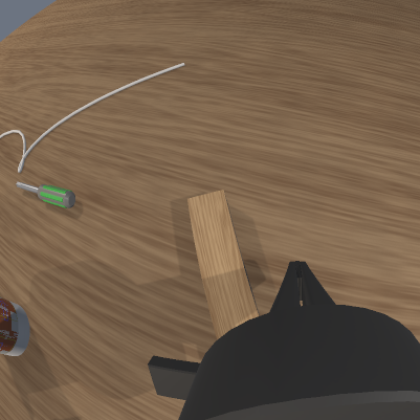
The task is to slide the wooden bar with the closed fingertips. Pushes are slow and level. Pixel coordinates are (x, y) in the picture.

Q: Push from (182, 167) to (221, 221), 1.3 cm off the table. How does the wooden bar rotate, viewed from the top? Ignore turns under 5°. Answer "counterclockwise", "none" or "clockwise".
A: clockwise
